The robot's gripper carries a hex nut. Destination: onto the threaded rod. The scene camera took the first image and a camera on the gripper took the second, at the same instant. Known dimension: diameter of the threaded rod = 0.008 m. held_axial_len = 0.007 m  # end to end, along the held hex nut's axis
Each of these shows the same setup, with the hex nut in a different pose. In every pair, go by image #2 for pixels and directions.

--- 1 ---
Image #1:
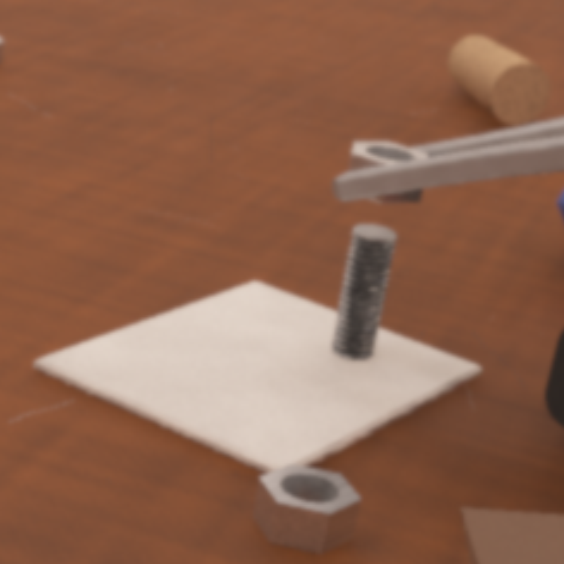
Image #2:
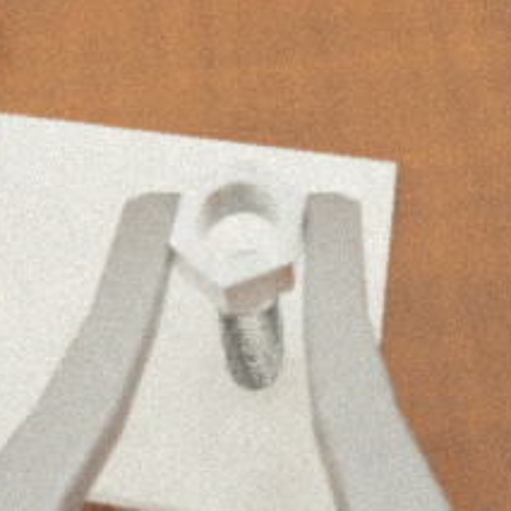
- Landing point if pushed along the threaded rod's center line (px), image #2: [245, 280]

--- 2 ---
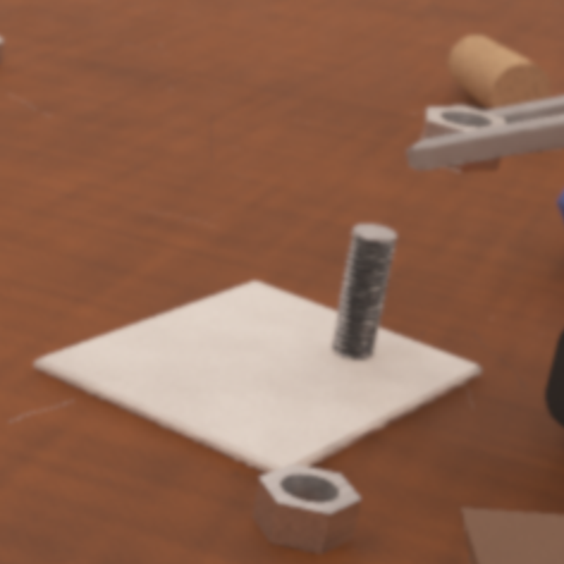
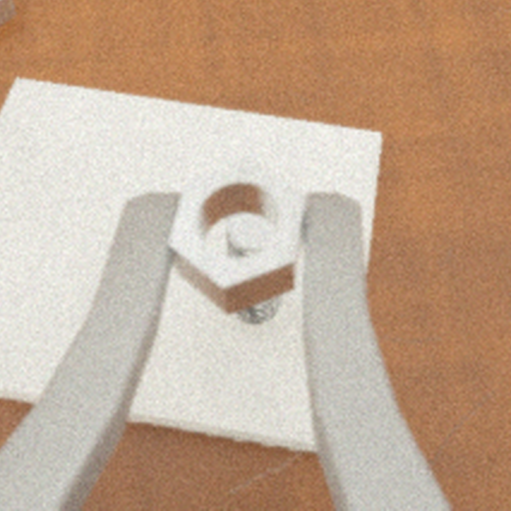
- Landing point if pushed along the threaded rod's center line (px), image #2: [243, 314]

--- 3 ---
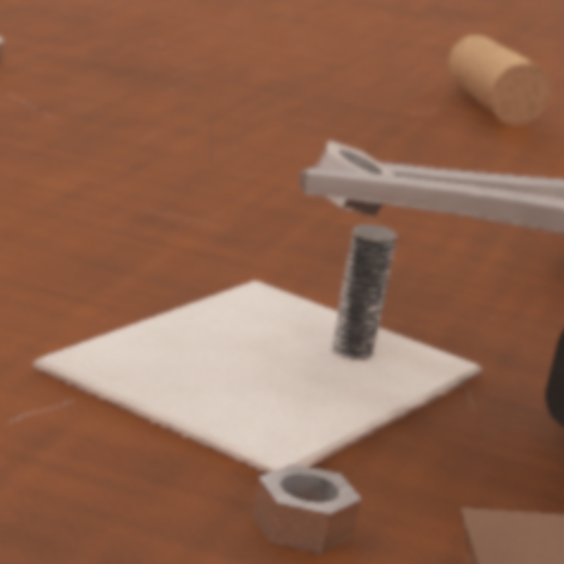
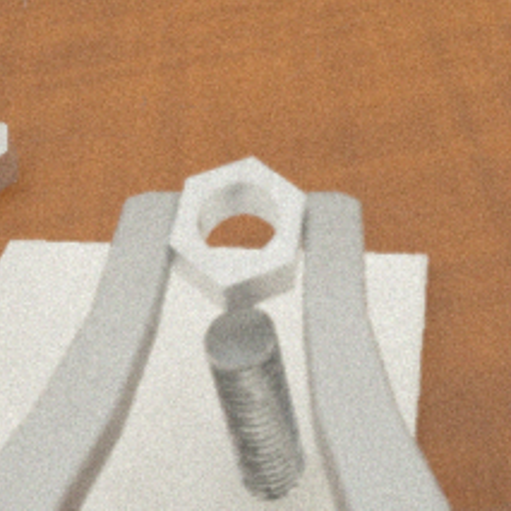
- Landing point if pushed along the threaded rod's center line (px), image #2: [248, 278]
